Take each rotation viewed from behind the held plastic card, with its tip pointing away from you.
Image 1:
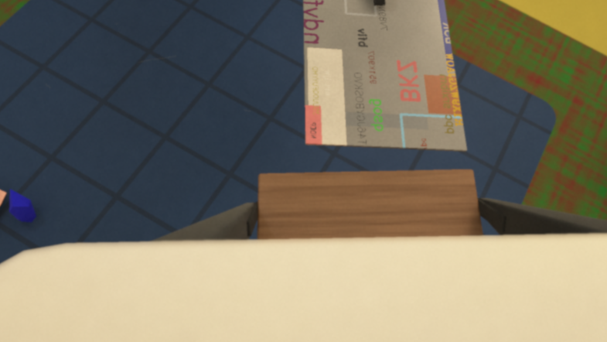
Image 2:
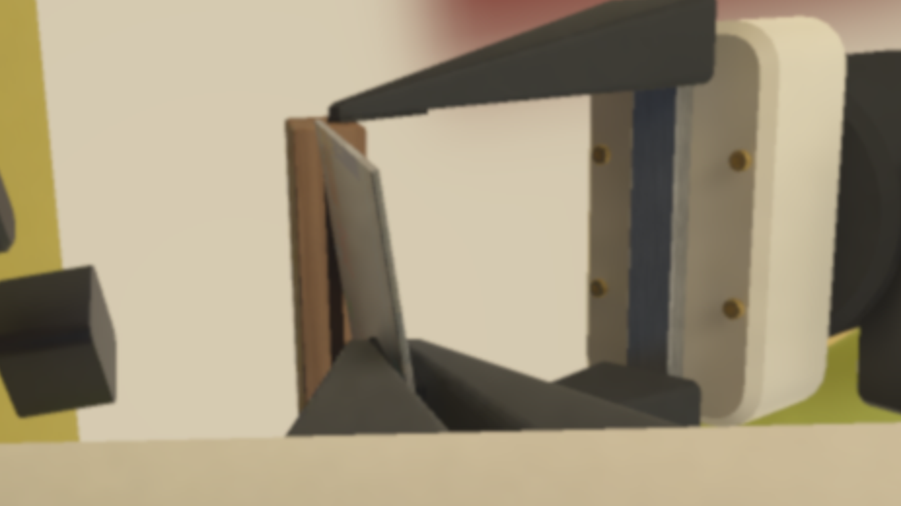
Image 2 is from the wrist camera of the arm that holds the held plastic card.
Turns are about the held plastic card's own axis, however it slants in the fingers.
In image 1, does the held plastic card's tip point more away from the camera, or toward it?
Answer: Toward
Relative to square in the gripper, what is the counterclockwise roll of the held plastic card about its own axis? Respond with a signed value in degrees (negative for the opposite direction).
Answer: 9.4
